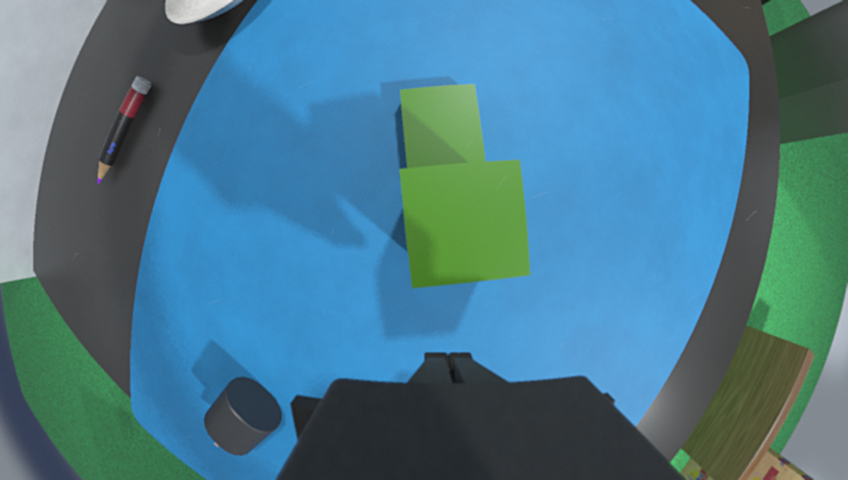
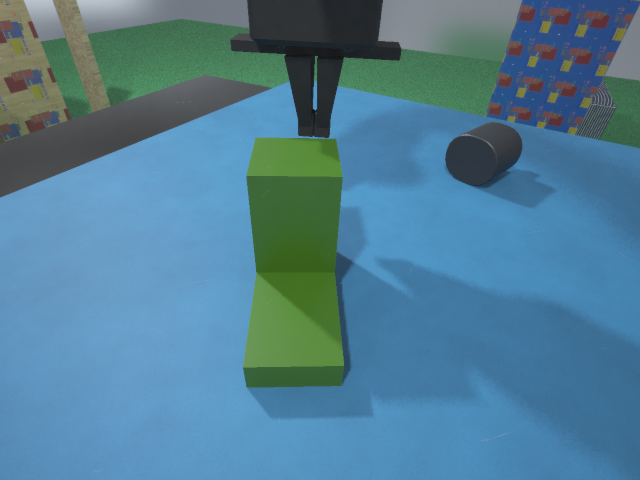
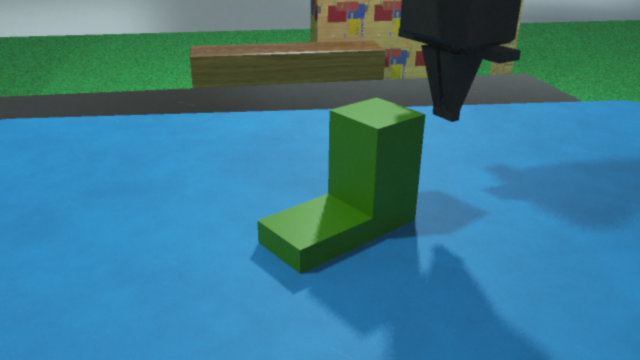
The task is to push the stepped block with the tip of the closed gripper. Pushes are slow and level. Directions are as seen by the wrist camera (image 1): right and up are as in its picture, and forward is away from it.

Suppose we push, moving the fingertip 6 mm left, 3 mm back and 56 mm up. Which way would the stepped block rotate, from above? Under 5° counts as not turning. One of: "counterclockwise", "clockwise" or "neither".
clockwise
